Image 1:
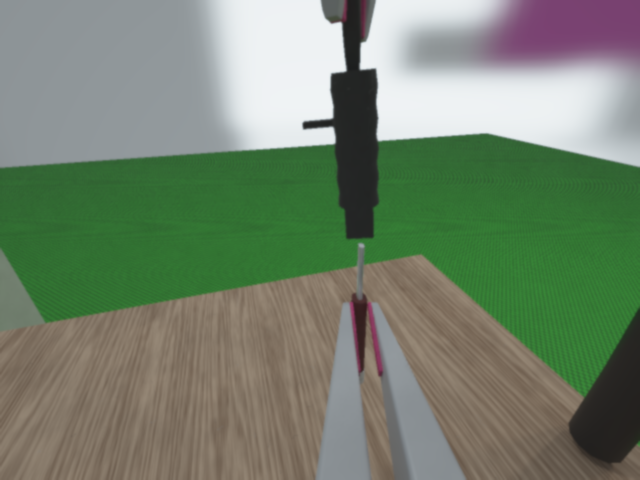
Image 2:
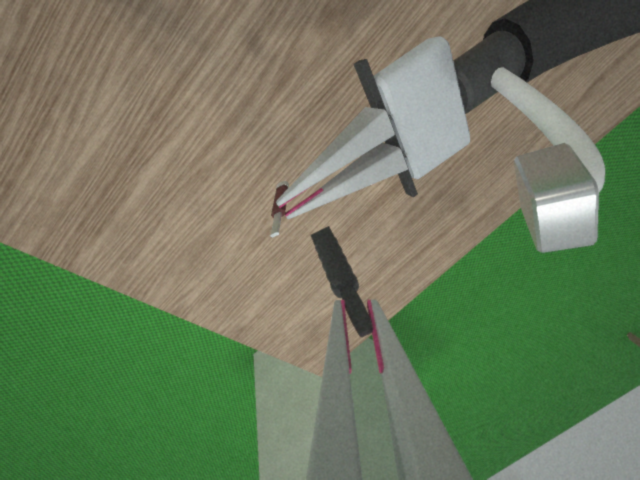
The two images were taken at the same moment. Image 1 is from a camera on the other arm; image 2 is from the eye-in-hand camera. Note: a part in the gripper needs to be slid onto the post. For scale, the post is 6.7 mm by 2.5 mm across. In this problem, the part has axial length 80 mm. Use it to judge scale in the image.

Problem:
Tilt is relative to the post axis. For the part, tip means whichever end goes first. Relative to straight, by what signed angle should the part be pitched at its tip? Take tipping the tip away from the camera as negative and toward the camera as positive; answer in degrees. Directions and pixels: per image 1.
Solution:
+13°

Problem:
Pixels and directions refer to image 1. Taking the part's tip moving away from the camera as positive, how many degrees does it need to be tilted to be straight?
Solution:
-13°

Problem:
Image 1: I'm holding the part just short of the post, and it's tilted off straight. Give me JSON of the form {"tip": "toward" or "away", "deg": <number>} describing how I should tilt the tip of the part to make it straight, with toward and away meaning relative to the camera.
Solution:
{"tip": "toward", "deg": 13}

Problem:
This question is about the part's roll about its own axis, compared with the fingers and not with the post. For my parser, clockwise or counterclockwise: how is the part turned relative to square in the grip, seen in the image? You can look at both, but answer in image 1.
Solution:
counterclockwise

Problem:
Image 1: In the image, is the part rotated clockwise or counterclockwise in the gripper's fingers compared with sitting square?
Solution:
counterclockwise

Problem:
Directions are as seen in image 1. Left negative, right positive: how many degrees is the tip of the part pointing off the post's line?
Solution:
4°

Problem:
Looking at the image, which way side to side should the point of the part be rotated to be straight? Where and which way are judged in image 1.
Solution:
Left

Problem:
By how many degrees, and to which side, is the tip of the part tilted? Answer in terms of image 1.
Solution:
4° to the right

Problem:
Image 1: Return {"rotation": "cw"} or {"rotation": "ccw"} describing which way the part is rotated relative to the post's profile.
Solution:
{"rotation": "cw"}

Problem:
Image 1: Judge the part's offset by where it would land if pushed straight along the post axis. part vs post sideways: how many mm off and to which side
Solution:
1 mm, left

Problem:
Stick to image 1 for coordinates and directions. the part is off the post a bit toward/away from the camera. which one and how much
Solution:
toward, 36 mm
